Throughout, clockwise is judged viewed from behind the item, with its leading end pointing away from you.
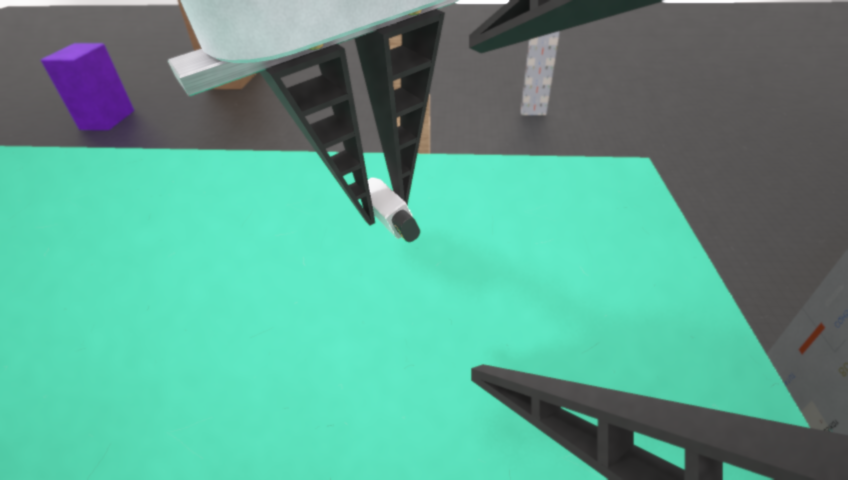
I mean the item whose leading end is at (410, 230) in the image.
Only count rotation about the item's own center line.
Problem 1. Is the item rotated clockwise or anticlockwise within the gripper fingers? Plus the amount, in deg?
clockwise, 13.6 deg
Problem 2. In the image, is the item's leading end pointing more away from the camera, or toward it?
toward
